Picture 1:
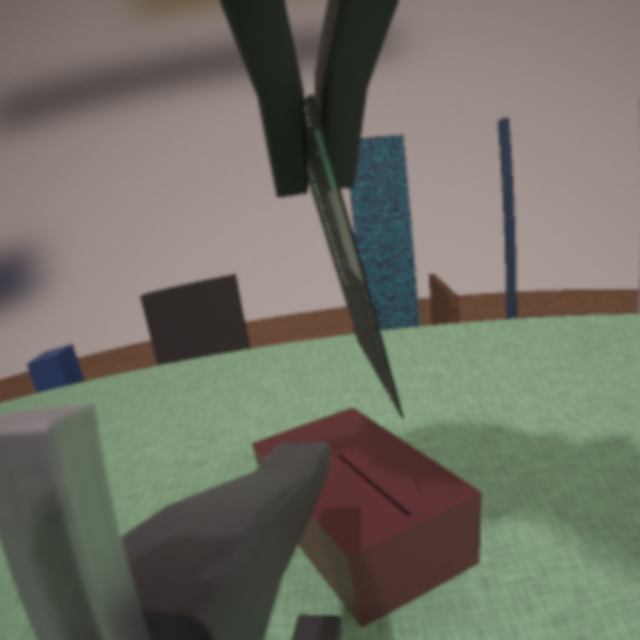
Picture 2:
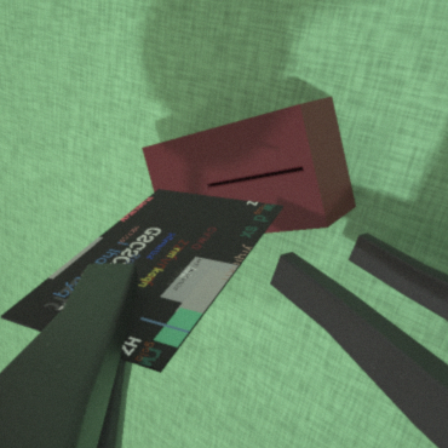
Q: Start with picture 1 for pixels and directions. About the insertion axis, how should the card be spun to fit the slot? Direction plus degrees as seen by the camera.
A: CCW 17°

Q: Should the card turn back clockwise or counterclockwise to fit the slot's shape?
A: counterclockwise

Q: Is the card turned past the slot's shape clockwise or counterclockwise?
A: clockwise

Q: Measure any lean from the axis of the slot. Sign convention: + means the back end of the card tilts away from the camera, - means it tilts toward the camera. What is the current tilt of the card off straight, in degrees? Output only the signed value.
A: -10

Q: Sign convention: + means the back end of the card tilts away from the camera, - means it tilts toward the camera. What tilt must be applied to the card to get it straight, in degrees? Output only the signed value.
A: +10

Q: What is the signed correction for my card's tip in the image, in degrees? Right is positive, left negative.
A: -9°

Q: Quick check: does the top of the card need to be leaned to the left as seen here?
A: No.

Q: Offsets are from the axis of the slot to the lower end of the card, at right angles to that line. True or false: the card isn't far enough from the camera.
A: True

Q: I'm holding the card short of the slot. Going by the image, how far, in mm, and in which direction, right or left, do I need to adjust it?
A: 7.1 mm, left

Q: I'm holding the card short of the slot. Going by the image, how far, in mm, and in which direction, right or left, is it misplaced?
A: 7.1 mm, right

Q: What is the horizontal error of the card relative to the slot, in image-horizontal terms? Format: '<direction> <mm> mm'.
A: right 7.1 mm
